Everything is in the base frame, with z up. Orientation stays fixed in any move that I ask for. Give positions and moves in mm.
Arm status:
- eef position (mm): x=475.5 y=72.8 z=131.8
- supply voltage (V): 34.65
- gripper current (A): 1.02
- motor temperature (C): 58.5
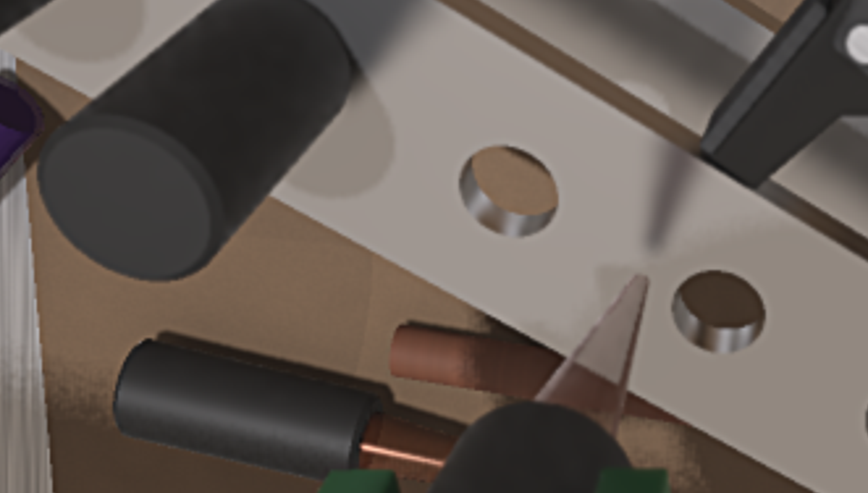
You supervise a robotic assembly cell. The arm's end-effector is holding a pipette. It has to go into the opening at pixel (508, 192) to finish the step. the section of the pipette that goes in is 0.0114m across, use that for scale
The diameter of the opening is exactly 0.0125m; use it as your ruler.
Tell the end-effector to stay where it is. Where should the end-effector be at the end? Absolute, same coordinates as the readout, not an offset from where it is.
x=475.5 y=72.8 z=131.8

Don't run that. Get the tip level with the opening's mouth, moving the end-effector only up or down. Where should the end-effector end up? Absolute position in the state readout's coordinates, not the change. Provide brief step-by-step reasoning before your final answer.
Now at x=475.5 y=72.8 z=131.8
Move by x=0.0 y=0.0 z=-5.2
x: 475.5 + 0.0 = 475.5
y: 72.8 + 0.0 = 72.8
z: 131.8 - 5.2 = 126.6
Final answer: x=475.5 y=72.8 z=126.6
